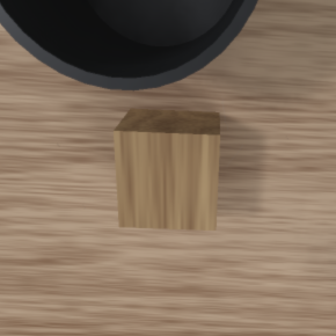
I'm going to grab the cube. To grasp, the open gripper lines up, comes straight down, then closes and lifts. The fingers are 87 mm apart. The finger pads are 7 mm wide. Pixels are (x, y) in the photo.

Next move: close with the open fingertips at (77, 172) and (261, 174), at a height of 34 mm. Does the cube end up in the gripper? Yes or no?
Yes
